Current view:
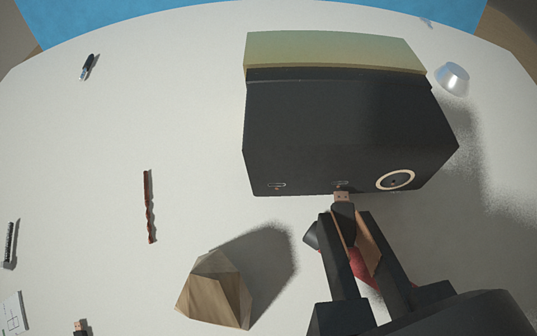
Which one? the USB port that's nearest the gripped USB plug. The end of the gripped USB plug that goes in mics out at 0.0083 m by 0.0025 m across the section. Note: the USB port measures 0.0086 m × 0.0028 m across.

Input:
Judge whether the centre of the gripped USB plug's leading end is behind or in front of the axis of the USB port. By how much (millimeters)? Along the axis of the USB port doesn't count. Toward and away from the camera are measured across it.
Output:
0 mm

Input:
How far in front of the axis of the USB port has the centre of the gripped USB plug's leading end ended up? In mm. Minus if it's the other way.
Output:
0

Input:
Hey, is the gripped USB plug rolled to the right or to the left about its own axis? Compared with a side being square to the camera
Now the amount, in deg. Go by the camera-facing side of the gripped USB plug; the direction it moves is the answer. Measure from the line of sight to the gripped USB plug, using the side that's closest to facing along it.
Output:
Unclear from this view: probably between 7° right and 37° right. I'd look again from closer, or from another side.

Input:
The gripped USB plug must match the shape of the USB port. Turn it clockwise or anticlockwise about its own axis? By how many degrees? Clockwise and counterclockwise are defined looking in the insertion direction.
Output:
Hard to tell from this view: somewhere between 2° clockwise and 28° anticlockwise. A closer look or another angle would help.

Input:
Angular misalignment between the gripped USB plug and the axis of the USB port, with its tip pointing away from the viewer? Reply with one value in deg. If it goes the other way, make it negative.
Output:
0

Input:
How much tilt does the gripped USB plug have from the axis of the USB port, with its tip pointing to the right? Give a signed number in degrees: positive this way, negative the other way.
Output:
3

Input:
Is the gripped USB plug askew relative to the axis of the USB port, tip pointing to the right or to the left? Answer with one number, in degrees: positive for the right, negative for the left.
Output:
3
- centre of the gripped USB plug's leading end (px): (341, 191)
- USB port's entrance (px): (339, 182)
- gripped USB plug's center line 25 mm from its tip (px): (344, 238)
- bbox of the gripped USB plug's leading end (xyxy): [333, 190, 348, 192]
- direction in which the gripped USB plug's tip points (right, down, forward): [0.05, -0.87, 0.48]
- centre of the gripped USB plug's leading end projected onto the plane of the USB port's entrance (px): (339, 182)
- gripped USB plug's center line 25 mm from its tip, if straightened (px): (347, 238)
